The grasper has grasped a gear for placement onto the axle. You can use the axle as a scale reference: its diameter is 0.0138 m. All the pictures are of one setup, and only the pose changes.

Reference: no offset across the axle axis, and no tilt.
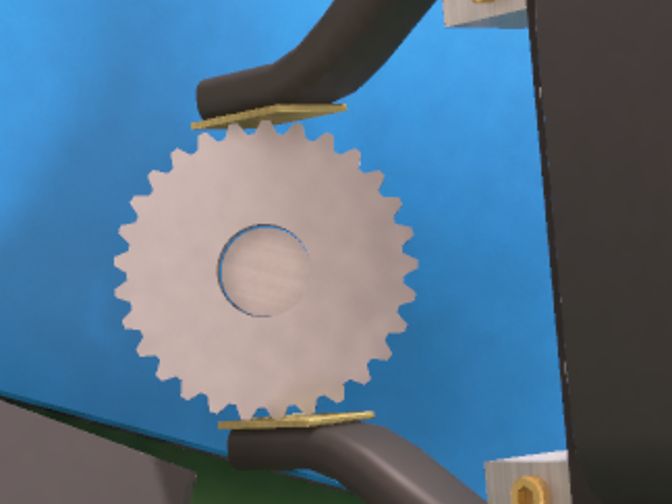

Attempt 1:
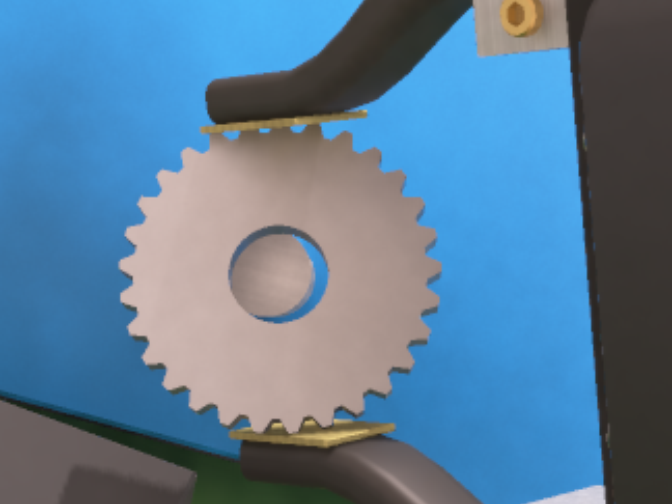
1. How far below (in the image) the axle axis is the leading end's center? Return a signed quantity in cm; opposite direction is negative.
+0.18
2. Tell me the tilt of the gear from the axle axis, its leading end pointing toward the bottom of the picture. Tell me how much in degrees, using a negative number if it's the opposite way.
+8
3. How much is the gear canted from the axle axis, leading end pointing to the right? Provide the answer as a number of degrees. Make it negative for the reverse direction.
0
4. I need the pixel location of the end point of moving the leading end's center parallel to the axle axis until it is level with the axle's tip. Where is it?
(284, 284)
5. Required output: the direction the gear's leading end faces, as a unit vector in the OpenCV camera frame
[0.18, 0.13, 0.97]

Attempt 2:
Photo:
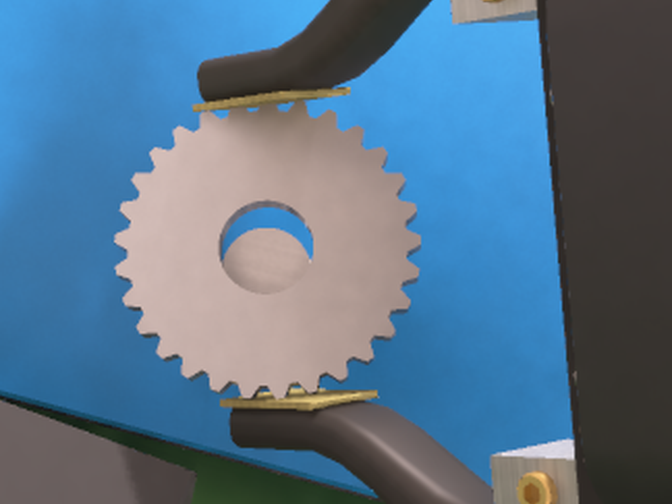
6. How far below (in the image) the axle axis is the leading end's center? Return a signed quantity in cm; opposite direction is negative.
-0.27
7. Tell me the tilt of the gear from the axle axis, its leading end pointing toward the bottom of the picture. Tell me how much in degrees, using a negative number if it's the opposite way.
+6
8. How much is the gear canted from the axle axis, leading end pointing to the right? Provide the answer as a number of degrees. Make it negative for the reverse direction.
+1
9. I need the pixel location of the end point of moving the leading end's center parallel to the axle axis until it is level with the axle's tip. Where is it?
(269, 254)
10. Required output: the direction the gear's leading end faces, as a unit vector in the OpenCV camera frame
[0.18, 0.10, 0.98]

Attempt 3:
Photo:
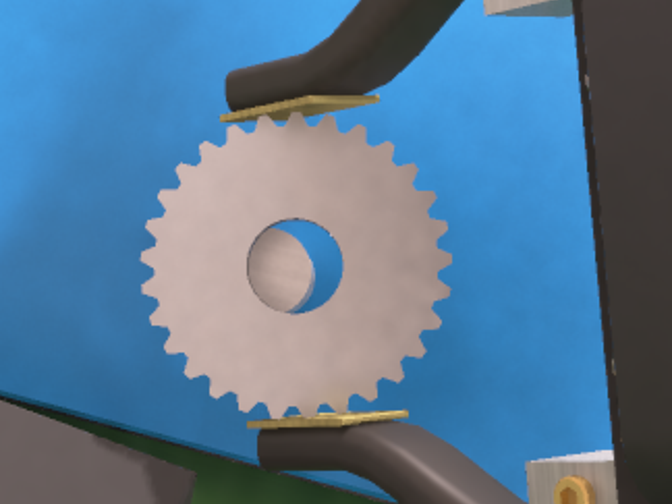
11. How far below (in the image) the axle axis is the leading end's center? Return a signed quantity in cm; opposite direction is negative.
-0.05
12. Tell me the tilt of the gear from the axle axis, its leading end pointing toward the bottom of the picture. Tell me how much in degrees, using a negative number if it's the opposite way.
0
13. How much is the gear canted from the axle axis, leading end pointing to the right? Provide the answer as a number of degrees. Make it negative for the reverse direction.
0
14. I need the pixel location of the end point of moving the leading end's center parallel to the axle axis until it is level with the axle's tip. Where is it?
(297, 268)
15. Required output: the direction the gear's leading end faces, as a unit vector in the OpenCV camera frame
[0.18, 0.00, 0.98]

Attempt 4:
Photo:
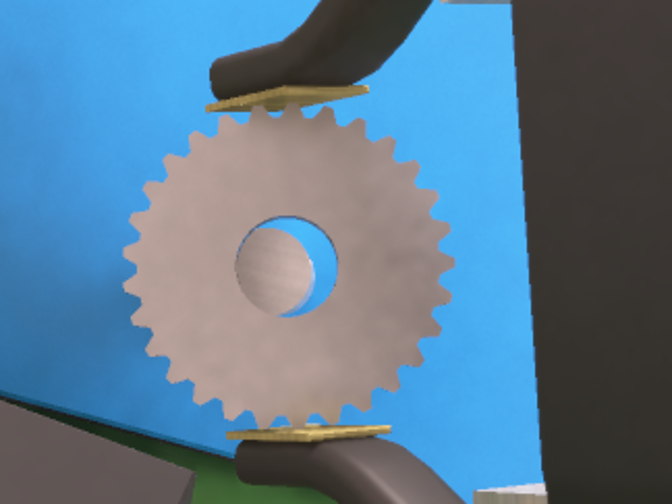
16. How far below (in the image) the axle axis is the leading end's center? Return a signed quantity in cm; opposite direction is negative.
+0.01
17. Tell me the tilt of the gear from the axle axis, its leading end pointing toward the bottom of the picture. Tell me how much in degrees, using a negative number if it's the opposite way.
+1
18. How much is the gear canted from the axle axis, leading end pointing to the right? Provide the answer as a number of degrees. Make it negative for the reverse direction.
-2
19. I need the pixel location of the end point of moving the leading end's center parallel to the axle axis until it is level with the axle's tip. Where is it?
(291, 272)
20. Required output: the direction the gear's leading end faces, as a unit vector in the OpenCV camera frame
[0.15, 0.02, 0.99]
